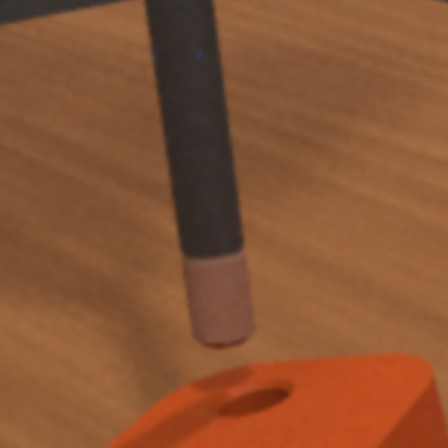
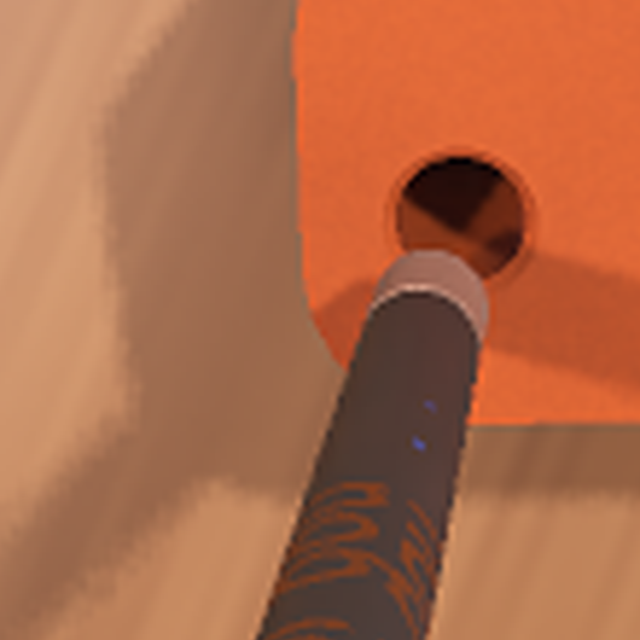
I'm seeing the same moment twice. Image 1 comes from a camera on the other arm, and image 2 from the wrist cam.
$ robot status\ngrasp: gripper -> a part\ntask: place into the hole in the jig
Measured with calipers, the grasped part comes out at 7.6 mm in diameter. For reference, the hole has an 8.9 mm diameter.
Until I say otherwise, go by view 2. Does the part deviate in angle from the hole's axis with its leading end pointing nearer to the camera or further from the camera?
further
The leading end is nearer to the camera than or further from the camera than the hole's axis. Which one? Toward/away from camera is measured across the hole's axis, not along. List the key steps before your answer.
View 2: leading end at (431, 304), hole at (460, 225)
View 1: leading end at (225, 340), hole at (252, 397)
Let g be the gap along the axis, d the offset away from view 2's camera, and s the offset to the right in view 2
s ≈ -2.0 mm
In view 2 it looks 5.0 mm out along the axis: 0.36 g + 0.93 d + 0.01 s = 5.0
In view 1 it looks 7.7 mm out along the axis: 0.94 g + 0.2 d - 0.29 s = 7.7
Solving: g = 7.0 mm, d = 2.7 mm
Answer: further
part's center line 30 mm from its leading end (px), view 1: (191, 95)
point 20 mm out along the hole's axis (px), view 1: (203, 244)
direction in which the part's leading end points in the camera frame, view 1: [0.04, 0.91, 0.41]
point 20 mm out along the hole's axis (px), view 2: (464, 345)
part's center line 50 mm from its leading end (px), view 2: (367, 549)
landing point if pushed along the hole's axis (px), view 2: (431, 263)
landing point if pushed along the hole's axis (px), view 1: (241, 391)
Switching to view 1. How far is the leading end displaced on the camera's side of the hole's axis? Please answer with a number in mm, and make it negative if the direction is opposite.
-3.2
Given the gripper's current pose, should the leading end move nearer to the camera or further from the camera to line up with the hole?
nearer
